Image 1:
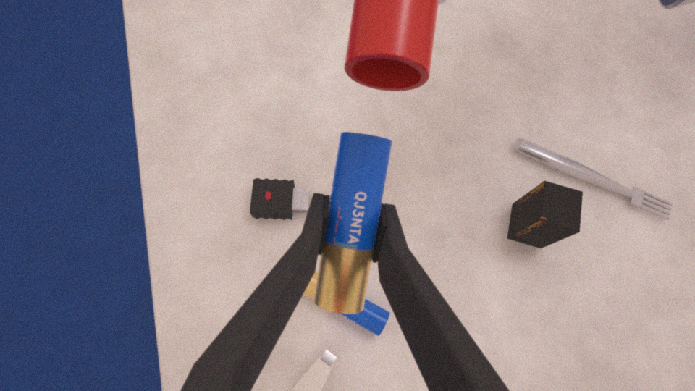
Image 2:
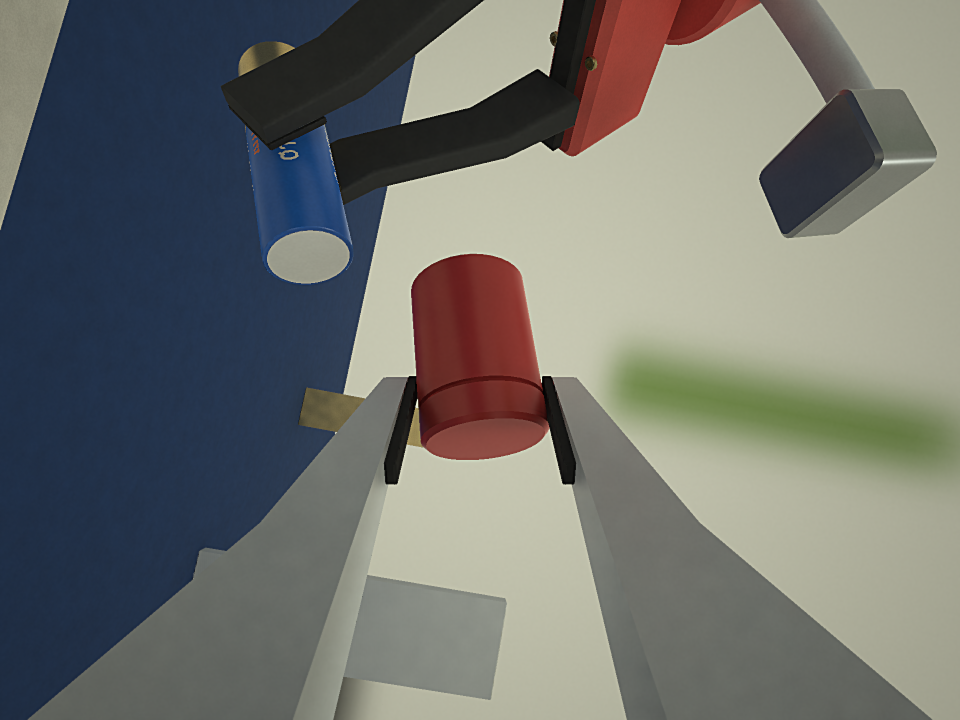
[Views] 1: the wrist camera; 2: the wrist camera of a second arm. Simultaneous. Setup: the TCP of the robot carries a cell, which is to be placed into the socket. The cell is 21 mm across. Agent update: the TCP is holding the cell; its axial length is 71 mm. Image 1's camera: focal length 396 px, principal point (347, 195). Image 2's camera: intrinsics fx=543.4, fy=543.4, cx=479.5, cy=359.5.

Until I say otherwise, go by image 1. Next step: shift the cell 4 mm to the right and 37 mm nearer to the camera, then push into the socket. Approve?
Not yet. Swing the cell's rear end 10° nearer to the camera, pivoting on its tip. Then make that move, and push it straight in.
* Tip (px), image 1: (366, 136)
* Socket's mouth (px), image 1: (386, 74)
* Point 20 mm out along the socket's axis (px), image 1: (377, 136)
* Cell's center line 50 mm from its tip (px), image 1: (346, 257)
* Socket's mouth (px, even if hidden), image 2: (467, 288)
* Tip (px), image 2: (309, 258)
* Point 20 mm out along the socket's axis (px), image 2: (459, 224)
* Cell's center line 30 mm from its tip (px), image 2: (293, 170)
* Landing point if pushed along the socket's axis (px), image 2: (307, 295)
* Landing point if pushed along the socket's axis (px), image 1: (370, 111)
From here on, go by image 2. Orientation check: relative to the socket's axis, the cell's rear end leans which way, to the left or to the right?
Left
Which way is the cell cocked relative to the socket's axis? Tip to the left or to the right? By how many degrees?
Right, 10°
